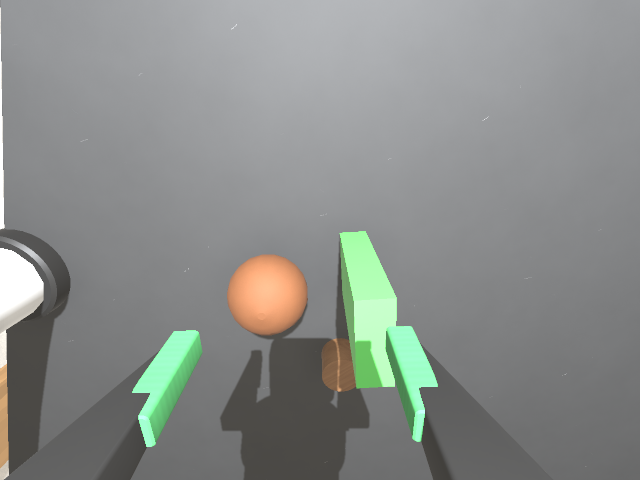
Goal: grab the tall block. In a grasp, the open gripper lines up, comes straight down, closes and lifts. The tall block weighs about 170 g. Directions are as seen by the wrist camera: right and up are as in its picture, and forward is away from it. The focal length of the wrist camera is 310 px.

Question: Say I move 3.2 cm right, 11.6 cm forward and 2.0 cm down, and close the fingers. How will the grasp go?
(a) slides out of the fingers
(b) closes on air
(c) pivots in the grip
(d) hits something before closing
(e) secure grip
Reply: e

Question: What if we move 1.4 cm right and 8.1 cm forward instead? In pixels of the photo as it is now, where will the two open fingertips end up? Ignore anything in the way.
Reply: (275, 298) and (379, 295)

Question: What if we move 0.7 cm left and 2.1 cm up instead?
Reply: (180, 280) and (364, 276)

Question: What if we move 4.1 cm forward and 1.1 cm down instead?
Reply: (234, 337) and (367, 334)

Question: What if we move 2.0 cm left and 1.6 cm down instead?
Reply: (143, 389) and (327, 385)
